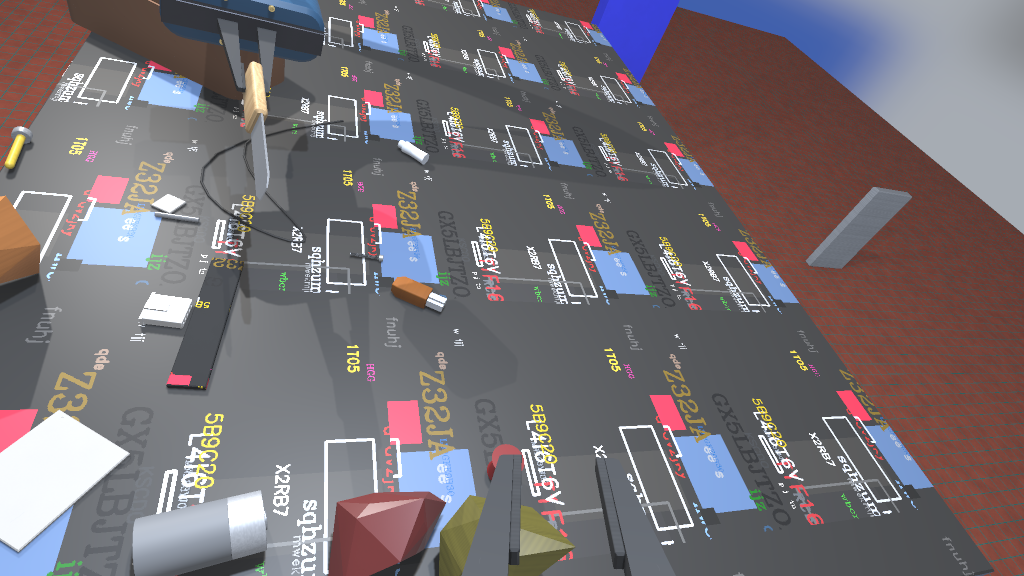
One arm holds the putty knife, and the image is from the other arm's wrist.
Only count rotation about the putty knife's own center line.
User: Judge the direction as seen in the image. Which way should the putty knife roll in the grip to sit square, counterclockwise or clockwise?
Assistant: Counterclockwise
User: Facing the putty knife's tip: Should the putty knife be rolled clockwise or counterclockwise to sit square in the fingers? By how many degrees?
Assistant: Counterclockwise, 14 deg
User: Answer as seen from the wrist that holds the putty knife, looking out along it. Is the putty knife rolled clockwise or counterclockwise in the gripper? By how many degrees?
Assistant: Counterclockwise, 14 deg
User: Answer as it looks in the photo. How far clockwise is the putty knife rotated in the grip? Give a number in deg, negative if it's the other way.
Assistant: 14
